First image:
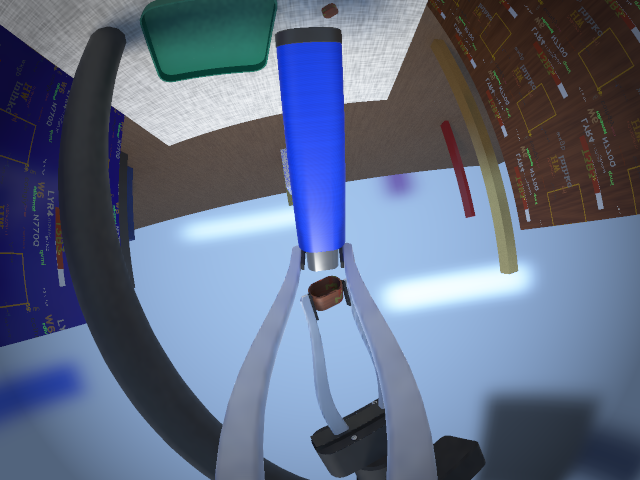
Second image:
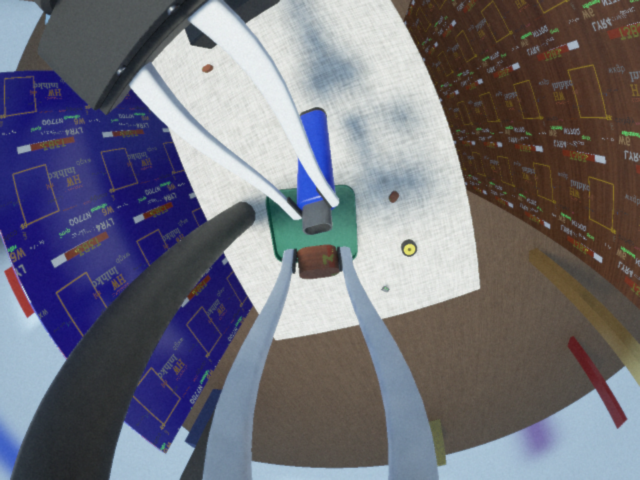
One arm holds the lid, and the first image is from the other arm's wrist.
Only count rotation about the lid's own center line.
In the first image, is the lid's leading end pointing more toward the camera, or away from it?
Toward
